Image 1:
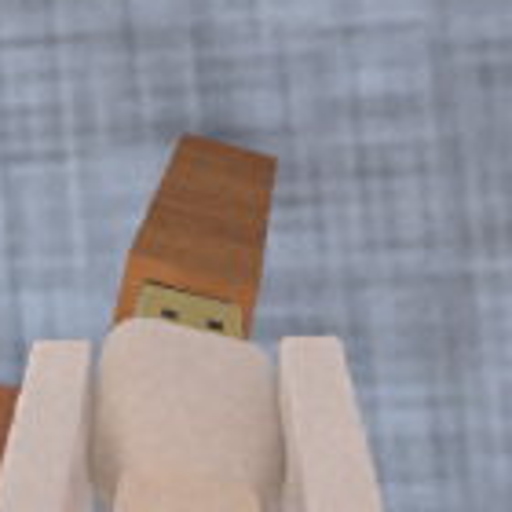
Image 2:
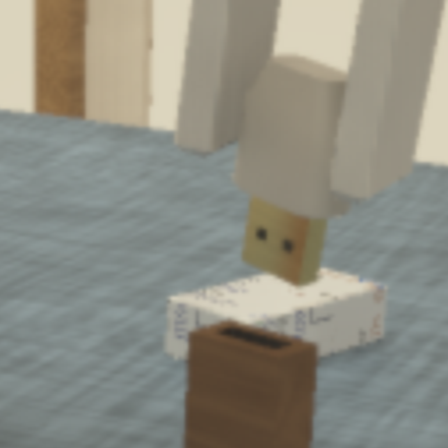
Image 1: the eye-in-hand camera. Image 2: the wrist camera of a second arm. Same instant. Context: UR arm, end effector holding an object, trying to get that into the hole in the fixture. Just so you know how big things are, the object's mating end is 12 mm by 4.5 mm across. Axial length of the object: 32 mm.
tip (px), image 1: (187, 311)
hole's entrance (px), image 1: (184, 309)
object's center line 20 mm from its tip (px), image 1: (187, 421)
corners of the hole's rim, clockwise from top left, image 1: (143, 278), (234, 303), (226, 340), (135, 314)
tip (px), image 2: (278, 272)
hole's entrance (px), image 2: (253, 337)
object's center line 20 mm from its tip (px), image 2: (298, 146)
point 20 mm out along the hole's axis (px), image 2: (260, 209)
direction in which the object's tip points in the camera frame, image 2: [-0.15, 0.87, 0.47]
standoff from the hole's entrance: 9.7 mm
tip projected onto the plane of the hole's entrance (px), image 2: (274, 333)
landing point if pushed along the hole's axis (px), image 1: (197, 275)
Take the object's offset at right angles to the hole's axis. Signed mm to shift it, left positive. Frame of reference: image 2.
3.2 mm
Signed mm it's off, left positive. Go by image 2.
-3.2 mm
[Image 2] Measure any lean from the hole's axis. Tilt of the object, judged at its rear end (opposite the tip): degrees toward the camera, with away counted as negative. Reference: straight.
7°
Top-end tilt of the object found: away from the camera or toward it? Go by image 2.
The top end is tilted 7° toward the camera.
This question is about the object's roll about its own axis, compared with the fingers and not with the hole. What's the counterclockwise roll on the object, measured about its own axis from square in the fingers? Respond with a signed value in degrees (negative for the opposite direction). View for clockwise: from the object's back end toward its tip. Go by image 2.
-15
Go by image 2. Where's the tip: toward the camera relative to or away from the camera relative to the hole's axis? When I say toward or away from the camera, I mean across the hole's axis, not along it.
away
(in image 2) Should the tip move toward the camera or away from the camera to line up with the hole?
toward
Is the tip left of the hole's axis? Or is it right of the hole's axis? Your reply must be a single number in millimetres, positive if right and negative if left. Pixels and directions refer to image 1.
0.4
